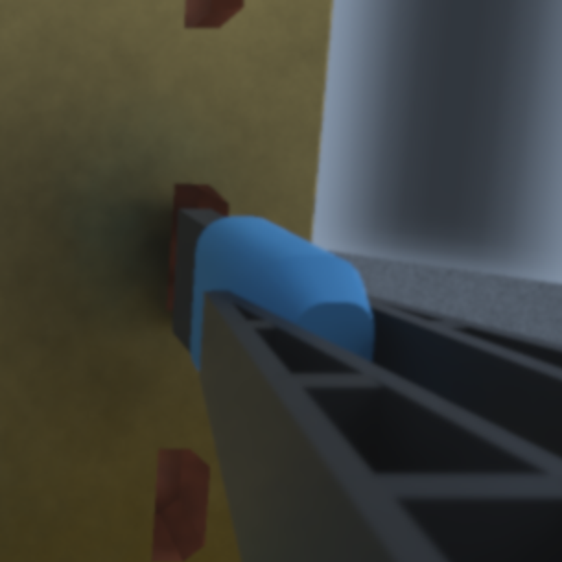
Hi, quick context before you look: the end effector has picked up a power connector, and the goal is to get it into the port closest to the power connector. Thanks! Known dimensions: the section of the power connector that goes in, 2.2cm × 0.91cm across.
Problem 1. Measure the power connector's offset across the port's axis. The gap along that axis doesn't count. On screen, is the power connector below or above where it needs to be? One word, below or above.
below
